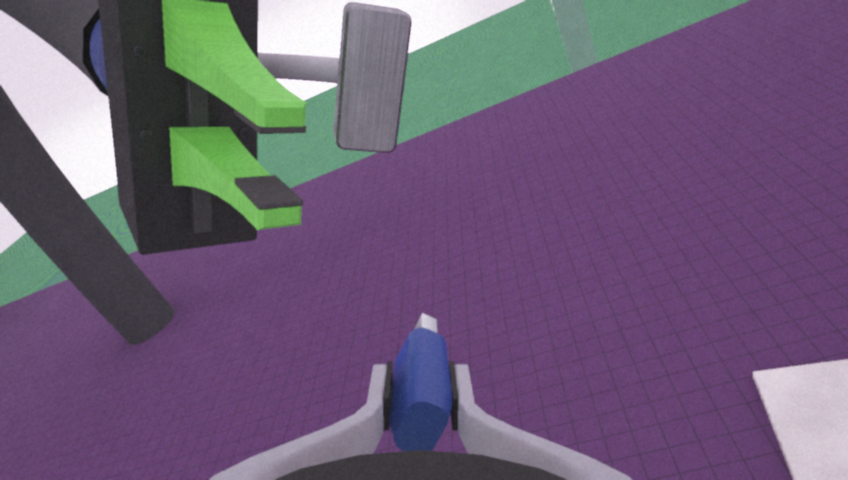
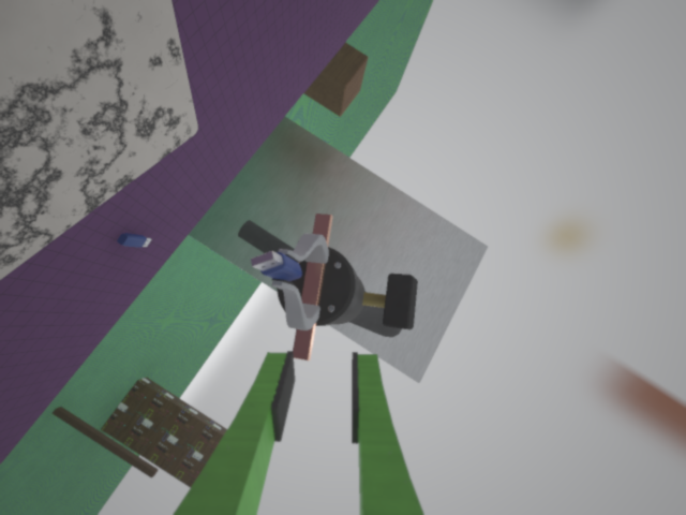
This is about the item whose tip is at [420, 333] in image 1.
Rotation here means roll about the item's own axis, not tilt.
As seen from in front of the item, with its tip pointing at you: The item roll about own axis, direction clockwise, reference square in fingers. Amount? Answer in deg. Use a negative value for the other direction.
-26
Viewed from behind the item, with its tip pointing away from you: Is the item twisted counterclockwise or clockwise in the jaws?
Clockwise
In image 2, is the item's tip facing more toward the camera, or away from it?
Toward
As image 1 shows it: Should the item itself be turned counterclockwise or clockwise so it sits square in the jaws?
Counterclockwise
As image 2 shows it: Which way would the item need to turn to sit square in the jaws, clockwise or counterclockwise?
Clockwise
